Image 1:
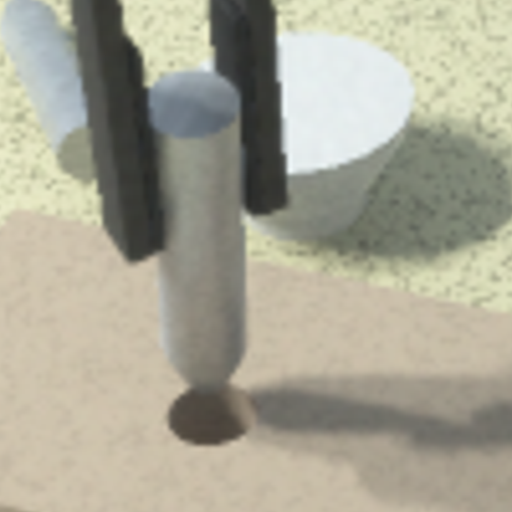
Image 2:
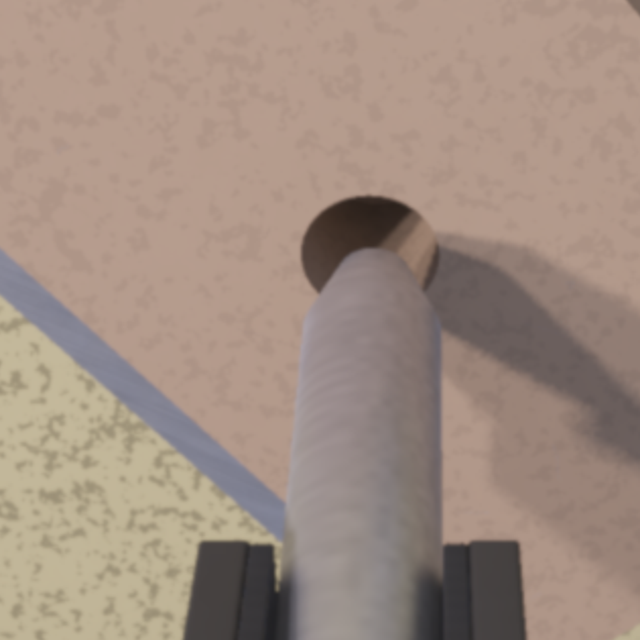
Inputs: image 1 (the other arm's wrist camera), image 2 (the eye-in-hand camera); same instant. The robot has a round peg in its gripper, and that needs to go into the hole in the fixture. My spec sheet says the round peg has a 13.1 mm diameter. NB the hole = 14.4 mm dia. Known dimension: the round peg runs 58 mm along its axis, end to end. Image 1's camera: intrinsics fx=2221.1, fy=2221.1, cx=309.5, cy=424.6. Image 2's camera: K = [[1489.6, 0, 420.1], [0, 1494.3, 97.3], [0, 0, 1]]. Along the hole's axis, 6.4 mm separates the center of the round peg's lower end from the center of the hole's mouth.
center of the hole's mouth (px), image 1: x=212, y=414
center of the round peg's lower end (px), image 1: x=207, y=375
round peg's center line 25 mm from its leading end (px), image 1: x=201, y=268
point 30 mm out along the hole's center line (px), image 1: x=190, y=265
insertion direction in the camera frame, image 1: [0.08, 0.73, 0.68]
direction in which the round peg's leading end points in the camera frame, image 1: [0.00, 0.61, 0.79]
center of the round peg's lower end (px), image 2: x=374, y=274
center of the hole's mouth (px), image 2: x=370, y=255
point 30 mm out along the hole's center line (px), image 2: x=358, y=444
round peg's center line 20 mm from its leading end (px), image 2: x=367, y=432
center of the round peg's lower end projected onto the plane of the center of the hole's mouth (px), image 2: x=376, y=240
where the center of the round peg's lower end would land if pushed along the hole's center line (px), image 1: x=211, y=405
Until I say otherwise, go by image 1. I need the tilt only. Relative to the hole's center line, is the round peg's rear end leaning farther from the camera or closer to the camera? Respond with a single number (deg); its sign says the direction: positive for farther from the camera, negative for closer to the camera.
-10
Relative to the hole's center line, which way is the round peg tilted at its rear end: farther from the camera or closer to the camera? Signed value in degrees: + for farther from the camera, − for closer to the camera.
-10
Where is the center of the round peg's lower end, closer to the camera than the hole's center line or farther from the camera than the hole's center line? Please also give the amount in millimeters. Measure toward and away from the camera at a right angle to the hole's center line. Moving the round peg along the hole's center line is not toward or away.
2 mm farther
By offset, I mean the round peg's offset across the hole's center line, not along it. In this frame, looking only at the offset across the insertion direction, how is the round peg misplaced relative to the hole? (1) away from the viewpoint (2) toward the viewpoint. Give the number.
1
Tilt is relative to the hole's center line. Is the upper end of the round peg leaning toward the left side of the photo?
No
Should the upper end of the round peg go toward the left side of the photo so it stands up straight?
Yes
